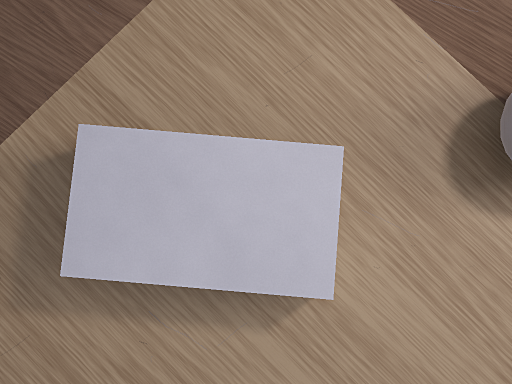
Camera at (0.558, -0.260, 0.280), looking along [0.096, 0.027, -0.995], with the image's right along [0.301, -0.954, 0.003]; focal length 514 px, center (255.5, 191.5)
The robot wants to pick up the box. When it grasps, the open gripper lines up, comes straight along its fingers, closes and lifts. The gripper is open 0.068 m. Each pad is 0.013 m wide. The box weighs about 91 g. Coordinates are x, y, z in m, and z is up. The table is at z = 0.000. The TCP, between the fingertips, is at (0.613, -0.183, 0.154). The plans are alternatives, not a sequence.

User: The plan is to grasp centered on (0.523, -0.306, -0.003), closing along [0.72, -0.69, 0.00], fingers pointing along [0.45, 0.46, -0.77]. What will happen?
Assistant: A finger hits the table on the way in.

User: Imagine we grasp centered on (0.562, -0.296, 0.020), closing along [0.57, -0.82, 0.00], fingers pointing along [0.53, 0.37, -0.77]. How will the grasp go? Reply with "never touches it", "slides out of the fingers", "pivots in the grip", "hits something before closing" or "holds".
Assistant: hits something before closing
